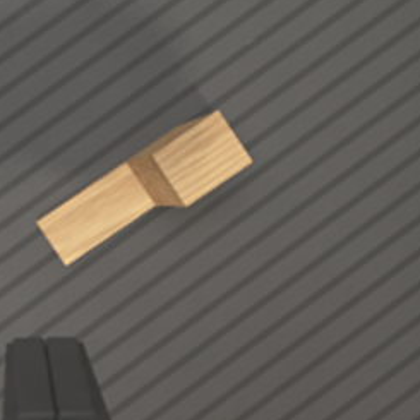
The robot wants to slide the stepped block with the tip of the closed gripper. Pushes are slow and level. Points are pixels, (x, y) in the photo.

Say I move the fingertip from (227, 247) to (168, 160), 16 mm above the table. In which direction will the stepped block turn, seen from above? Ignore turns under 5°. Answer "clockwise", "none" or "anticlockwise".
anticlockwise
